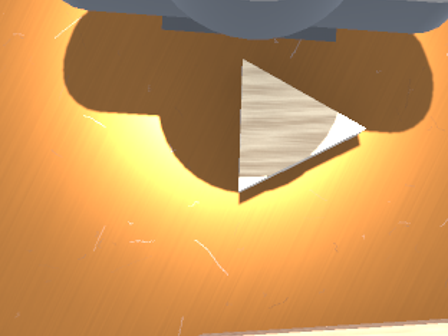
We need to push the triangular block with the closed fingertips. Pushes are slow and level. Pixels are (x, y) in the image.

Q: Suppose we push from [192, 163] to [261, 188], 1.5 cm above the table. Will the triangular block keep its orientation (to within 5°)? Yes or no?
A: No
